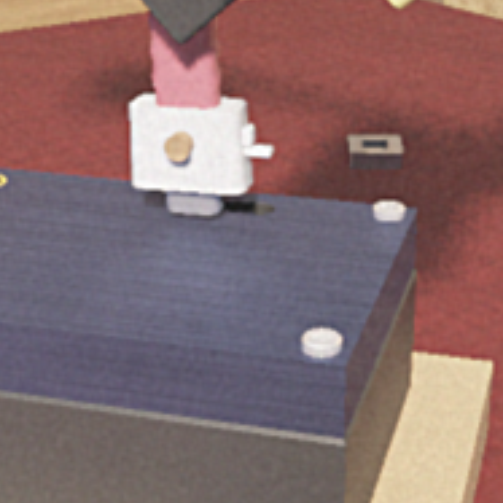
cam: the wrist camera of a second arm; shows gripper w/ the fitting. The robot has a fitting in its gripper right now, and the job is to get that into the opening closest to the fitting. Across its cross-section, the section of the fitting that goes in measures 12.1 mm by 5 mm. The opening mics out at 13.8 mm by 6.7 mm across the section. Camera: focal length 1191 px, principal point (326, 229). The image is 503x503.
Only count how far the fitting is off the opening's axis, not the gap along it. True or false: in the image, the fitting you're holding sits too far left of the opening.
True
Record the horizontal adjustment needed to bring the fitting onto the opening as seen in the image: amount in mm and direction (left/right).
11.0 mm right
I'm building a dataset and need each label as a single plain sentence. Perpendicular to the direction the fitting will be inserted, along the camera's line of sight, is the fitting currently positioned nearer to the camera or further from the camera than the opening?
It is positioned nearer to the camera.
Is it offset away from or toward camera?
Toward
